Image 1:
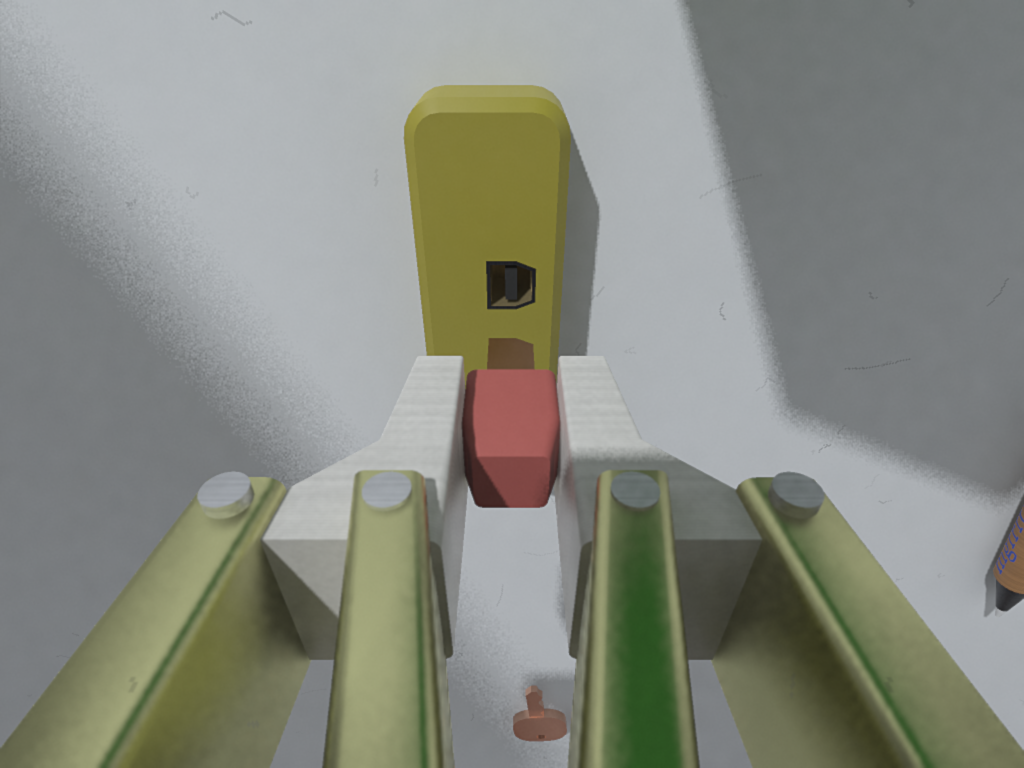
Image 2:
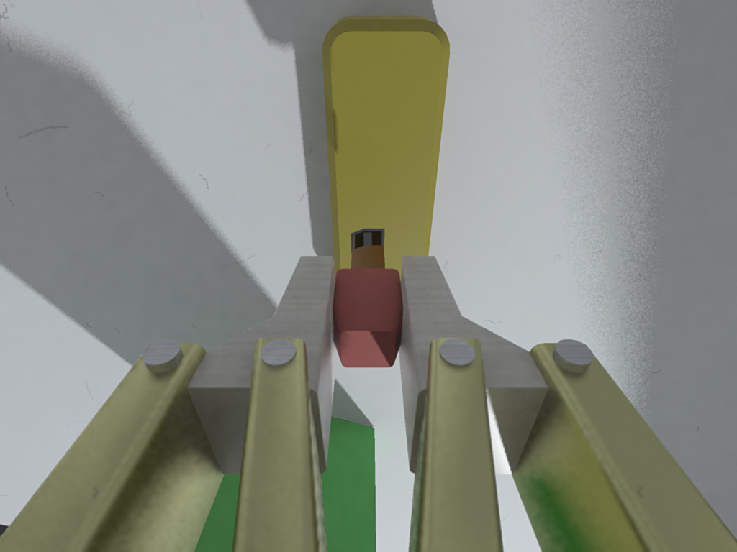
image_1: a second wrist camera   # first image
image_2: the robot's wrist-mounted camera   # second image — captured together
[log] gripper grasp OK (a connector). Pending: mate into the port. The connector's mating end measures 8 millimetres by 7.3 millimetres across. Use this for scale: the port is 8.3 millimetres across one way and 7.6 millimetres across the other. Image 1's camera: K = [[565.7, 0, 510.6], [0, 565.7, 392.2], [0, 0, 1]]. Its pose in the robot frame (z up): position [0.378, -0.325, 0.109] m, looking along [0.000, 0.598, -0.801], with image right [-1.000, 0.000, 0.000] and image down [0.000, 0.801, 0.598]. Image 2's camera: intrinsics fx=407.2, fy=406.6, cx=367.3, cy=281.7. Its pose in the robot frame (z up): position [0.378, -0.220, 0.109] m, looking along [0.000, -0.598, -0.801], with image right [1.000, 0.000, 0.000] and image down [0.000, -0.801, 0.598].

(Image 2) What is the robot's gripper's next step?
Move the connector 5.4 mm away from the camera. Then guide it straight in.
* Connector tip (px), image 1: (511, 357)
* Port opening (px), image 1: (511, 285)
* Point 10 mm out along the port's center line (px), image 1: (511, 312)
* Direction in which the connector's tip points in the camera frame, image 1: [0.00, -0.60, 0.80]
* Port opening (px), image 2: (367, 244)
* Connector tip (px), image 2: (367, 259)
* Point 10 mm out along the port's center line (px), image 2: (367, 264)
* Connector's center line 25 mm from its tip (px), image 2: (367, 334)
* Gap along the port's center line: 15.8 mm
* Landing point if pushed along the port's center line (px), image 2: (367, 226)
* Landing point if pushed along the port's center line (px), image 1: (511, 312)
